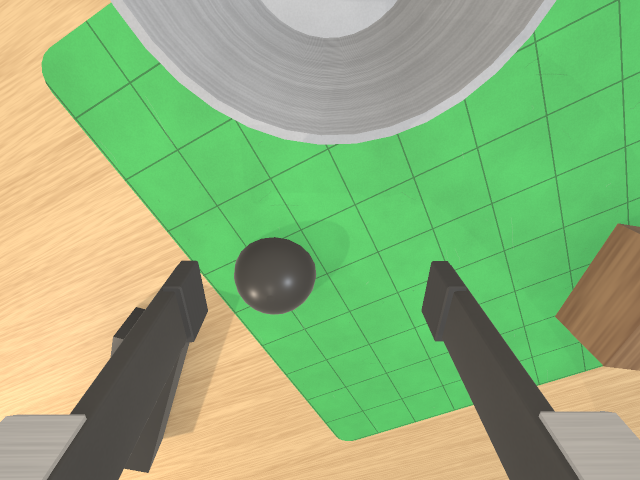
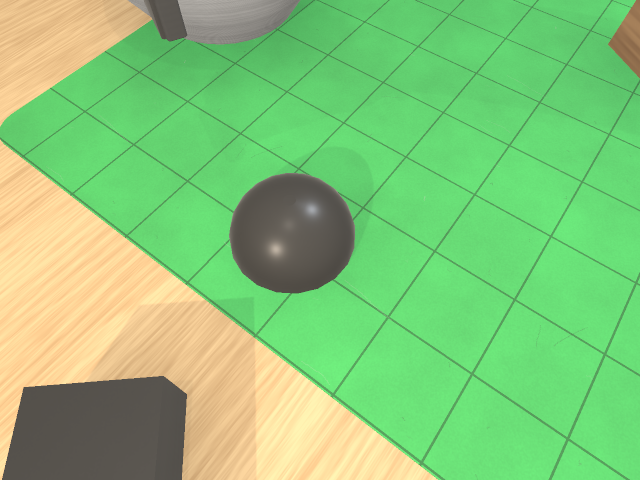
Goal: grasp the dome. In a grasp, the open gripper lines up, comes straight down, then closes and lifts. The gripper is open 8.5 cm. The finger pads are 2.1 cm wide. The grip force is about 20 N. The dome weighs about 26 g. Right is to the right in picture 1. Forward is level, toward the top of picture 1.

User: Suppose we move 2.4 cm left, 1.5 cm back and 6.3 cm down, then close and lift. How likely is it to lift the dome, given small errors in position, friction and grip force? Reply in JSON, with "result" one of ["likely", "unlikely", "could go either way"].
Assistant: {"result": "unlikely"}

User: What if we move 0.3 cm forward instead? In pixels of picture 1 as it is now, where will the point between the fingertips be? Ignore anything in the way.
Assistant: (315, 279)

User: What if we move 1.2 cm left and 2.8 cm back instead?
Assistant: (288, 339)
